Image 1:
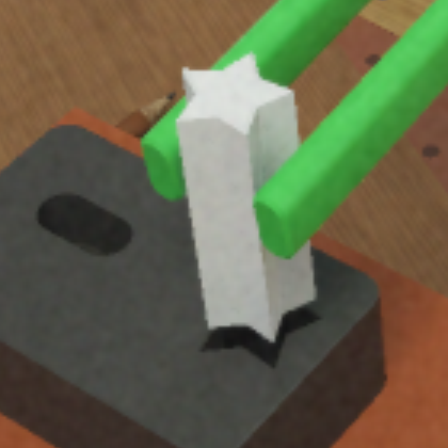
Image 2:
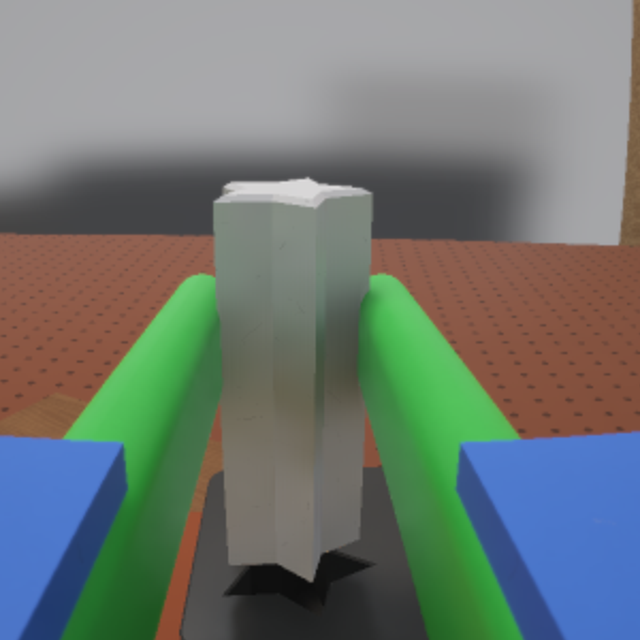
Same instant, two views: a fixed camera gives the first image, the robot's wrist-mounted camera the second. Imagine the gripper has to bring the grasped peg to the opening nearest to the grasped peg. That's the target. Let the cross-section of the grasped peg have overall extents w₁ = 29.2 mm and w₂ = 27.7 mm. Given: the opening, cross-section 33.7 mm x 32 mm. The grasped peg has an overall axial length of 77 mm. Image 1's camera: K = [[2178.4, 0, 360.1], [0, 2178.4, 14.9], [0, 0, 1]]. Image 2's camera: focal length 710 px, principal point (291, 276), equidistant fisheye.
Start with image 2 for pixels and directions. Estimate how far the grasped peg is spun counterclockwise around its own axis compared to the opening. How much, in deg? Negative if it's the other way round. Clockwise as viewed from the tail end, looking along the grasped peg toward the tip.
0
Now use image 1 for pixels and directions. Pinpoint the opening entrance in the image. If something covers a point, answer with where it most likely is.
(256, 318)
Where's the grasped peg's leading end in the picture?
(258, 303)
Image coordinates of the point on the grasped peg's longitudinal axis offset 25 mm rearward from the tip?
(249, 238)
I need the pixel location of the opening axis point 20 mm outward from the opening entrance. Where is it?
(249, 267)
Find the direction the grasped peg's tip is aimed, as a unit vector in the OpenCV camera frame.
[0.06, 0.75, 0.66]
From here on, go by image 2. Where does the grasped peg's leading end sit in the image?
(288, 544)
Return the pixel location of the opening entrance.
(293, 565)
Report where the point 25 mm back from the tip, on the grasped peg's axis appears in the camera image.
(288, 446)
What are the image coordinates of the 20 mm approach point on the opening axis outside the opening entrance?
(293, 491)
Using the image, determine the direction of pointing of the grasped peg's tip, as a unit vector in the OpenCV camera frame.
[0.00, 0.96, 0.27]
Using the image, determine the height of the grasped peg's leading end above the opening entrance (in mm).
6.3
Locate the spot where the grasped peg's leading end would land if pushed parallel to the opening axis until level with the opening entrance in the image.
(289, 566)
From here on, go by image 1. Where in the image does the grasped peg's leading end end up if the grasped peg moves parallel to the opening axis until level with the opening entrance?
(260, 318)
